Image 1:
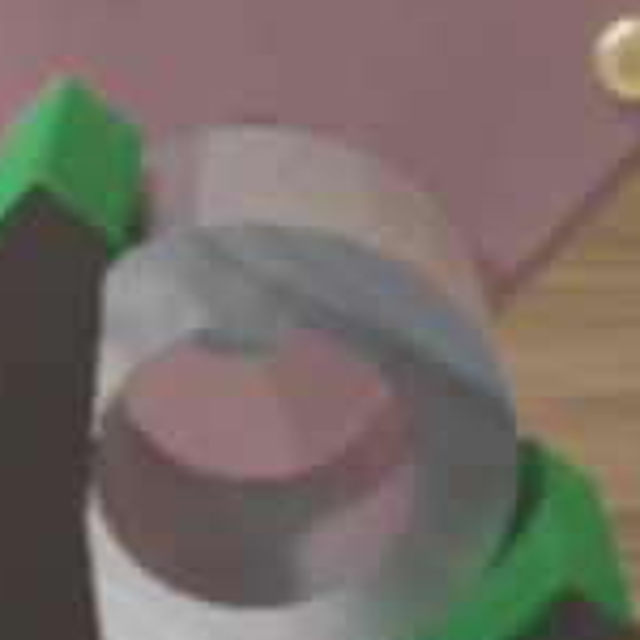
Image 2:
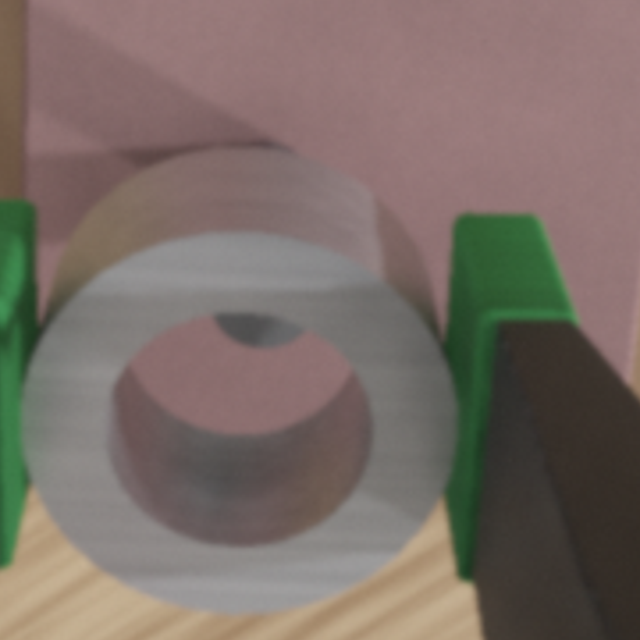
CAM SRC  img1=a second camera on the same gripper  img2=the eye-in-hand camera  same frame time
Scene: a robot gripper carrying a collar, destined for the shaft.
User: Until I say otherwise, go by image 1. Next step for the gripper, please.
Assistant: It's lined up and straight, so slide it straight on.
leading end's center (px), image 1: (254, 349)
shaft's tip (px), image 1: (236, 296)
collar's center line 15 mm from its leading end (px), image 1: (254, 457)
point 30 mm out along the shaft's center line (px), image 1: (230, 515)
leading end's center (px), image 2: (241, 329)
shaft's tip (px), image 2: (264, 299)
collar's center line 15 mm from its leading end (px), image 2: (239, 422)
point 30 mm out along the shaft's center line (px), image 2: (263, 491)
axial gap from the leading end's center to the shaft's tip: 0.58 cm
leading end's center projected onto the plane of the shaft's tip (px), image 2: (242, 297)
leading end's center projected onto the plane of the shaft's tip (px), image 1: (255, 313)

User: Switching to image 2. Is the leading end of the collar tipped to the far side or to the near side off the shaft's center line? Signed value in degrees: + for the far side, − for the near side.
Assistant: 0
